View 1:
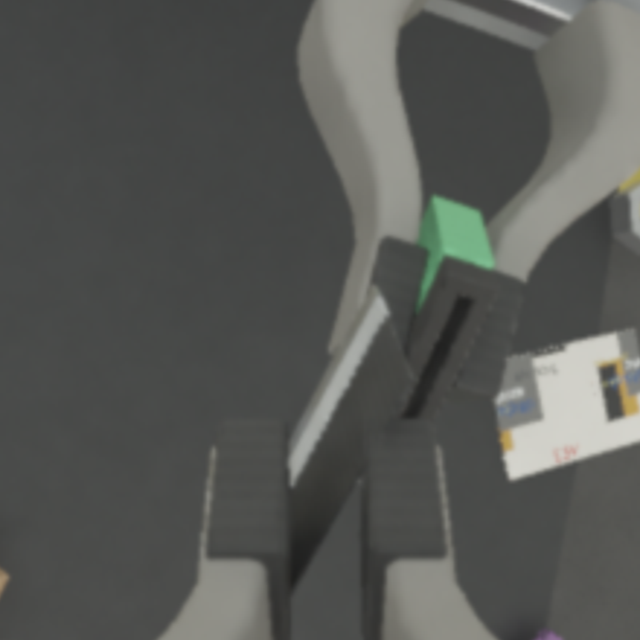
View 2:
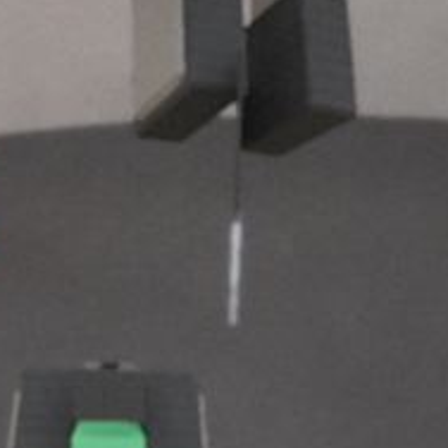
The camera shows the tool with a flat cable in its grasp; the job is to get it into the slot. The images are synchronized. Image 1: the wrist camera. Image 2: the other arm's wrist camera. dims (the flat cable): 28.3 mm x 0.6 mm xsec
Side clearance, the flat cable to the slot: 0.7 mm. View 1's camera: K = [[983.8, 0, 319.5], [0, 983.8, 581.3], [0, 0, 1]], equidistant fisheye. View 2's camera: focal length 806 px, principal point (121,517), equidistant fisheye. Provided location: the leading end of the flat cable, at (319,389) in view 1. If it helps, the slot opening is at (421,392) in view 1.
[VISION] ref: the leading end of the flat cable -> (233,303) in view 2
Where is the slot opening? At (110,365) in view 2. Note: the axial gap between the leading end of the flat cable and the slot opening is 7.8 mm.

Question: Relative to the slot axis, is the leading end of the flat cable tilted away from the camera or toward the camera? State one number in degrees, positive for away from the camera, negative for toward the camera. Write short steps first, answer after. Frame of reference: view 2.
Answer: If it were straight, the flat cable would be seen about 93° from end-on
It's seen about 81° from end-on
Its tail end leans 93 - 81 = 12° toward the camera, so its leading end points away from the camera
=> 12
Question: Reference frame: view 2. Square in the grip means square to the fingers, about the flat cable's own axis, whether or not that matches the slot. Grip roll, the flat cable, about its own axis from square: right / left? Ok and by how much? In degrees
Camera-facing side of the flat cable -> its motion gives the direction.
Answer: left, 27°
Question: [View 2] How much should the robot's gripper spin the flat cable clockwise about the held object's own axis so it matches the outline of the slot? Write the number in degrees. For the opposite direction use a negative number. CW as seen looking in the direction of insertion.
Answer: -9
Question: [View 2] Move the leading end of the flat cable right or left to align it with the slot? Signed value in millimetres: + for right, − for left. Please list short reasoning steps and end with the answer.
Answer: Leading end at (233,303), slot at (110,365)
Gap along the axis ≈ 7.8 mm
Pushed straight in, it lands at (231,370)
Its miss has a component of 121.0 px right
Scale that way ≈ 8.62 px/mm
Offset = 121.0 / 8.62 = 14.0 mm
=> -14.0
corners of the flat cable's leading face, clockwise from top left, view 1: (370,289), (375,291), (273,482), (269,480)
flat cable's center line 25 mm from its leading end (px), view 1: (338,495)
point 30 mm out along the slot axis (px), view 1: (439,557)
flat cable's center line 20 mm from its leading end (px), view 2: (239,129)
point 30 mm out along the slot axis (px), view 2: (118,114)
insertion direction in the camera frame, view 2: [-0.03, 0.98, 0.21]
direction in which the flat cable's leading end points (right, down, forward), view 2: [-0.01, 0.91, 0.41]
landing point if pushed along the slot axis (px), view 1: (320,353)
